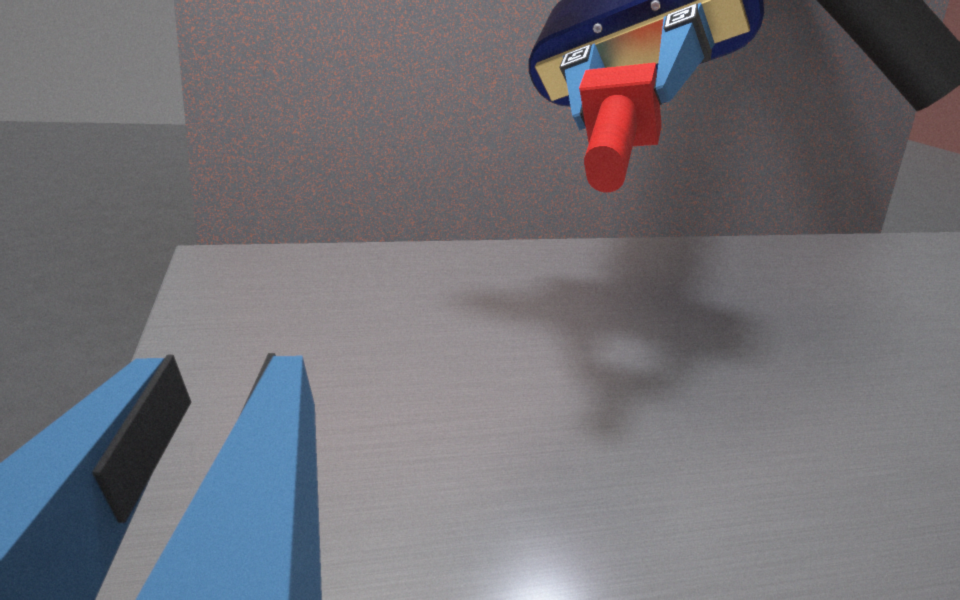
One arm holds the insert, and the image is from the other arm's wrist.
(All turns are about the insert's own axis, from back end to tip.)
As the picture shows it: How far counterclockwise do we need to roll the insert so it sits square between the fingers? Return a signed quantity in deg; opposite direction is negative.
14
